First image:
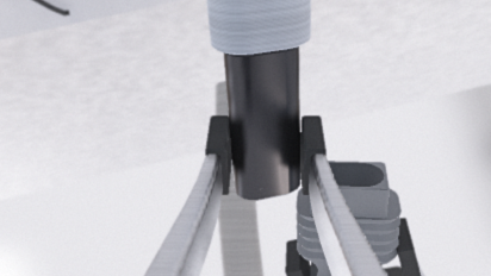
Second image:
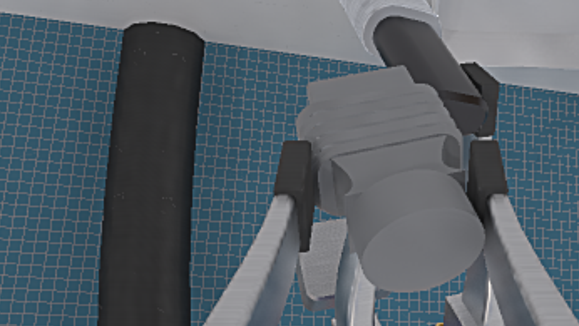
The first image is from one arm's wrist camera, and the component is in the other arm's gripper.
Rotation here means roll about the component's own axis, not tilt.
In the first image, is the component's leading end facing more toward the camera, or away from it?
toward
